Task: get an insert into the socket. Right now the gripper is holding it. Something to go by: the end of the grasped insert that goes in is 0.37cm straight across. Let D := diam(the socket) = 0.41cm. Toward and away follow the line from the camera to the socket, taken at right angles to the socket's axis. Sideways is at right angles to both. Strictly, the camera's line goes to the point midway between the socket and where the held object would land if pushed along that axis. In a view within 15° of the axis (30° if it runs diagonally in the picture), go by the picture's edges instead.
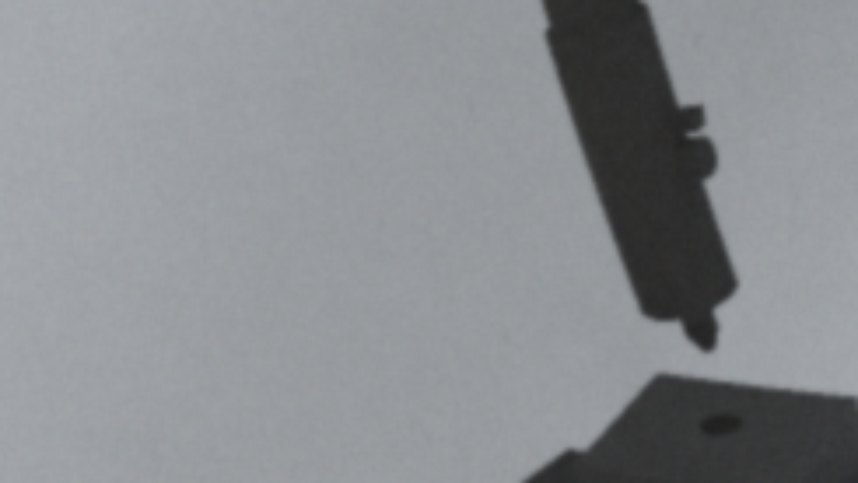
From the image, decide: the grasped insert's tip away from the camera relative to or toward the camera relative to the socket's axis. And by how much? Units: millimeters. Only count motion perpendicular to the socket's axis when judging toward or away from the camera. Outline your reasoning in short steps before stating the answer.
Tip at [709, 349], socket at [720, 424]
Gap along the axis ≈ 2.1 mm
Pushed straight in, it lands at [712, 367]
Its miss has a component of 58.2 px away from the camera
Scale that way ≈ 5.08 px/mm
Offset = 58.2 / 5.08 = 11.5 mm
Final answer: 11.5 mm away
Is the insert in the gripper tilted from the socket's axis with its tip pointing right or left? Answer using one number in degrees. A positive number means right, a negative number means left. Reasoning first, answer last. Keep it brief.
Tip at [709, 349]
30 mm back along its center line: [614, 79]
If it were straight, that would be at [663, 73]
The difference has a component of 49.8 px left
At about 10.33 px/mm, that's 49.8 / 10.33 = 4.8 mm
Its tail end leans asin(4.8 / 30) = 9° that way, so its tip points right
Final answer: 9
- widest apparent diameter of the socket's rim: 42 px
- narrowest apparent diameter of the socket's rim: 22 px
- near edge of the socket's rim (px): [723, 435]
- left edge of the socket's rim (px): [699, 427]
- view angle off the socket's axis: 58°
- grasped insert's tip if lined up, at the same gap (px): [717, 406]
